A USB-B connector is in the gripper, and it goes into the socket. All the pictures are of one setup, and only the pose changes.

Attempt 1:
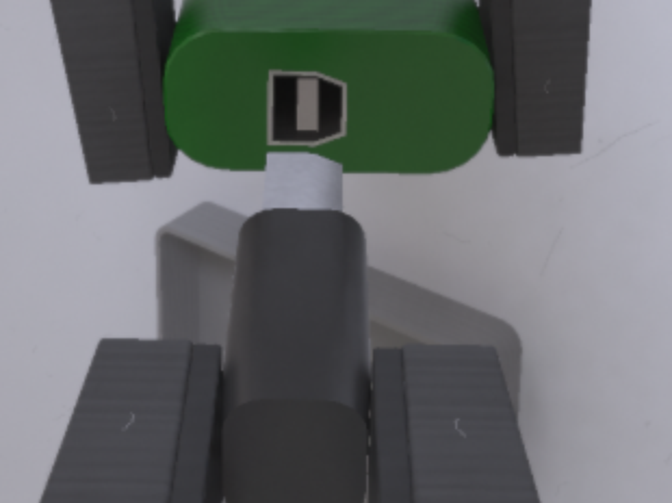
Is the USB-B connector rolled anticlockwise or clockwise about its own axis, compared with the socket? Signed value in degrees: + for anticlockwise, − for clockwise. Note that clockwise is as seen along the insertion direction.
0
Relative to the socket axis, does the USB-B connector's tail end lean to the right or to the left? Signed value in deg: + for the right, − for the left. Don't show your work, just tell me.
0

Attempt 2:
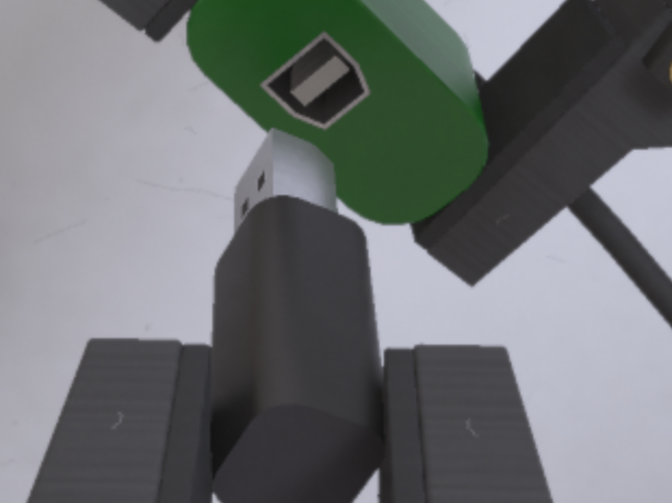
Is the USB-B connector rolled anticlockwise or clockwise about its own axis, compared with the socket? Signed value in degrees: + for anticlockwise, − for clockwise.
19
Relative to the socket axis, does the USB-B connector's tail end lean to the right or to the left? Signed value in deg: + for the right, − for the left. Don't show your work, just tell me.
3

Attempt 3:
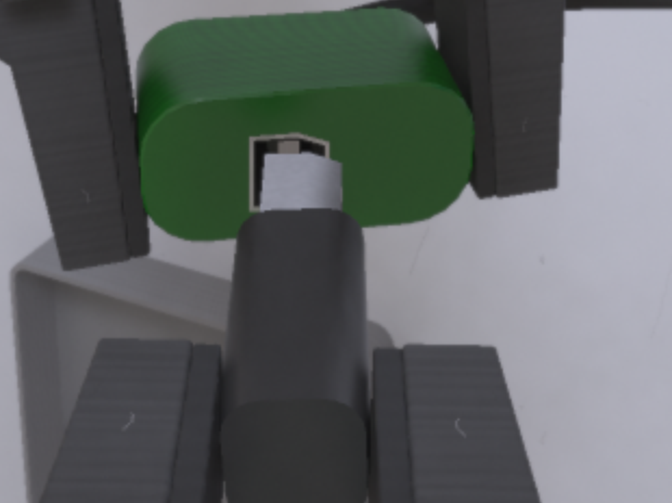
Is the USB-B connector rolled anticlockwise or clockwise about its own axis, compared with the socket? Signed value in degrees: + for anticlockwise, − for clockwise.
3
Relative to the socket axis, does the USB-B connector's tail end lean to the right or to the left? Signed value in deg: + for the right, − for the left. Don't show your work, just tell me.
-10

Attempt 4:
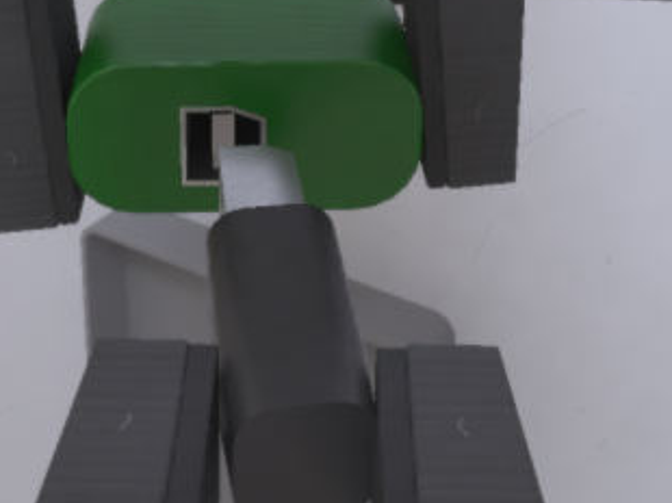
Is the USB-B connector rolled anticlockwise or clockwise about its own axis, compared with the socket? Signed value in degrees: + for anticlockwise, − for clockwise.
0
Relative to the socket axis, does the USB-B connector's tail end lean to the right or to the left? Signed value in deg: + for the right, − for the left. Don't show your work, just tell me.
6

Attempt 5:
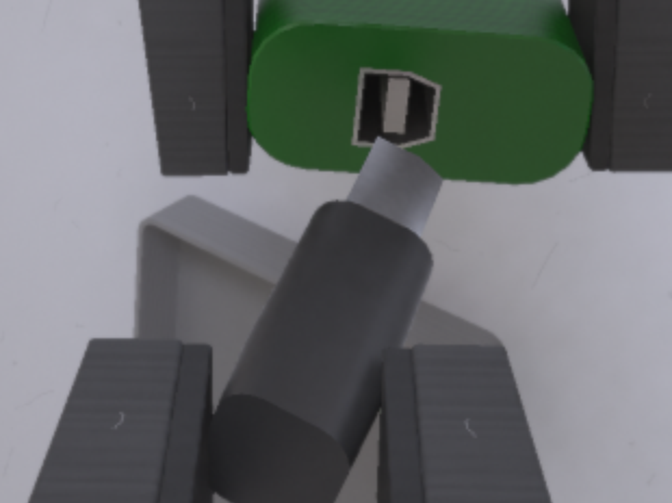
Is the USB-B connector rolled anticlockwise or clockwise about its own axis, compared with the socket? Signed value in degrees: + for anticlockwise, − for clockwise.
-14
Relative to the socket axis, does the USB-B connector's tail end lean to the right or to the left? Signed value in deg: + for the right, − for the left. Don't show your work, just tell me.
-19

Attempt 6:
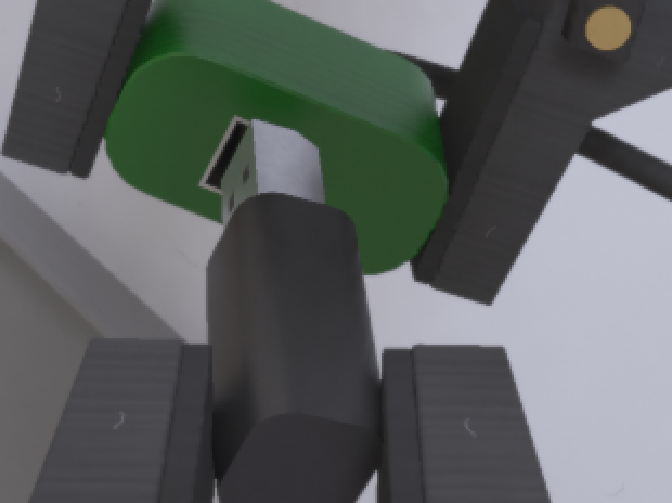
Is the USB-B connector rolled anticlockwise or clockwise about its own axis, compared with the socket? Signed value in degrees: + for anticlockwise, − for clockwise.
2
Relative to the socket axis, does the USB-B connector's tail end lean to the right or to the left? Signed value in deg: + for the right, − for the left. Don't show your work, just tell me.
7

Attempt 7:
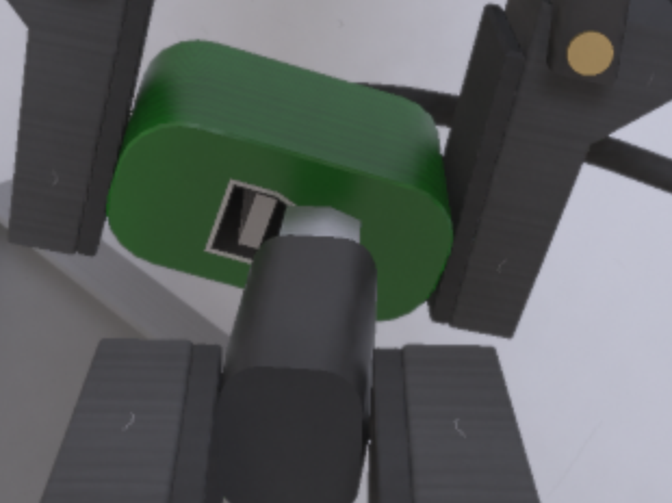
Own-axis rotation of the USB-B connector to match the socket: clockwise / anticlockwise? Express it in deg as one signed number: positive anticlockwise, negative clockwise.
-17
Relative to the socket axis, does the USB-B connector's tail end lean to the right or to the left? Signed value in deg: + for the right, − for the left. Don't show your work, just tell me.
-4
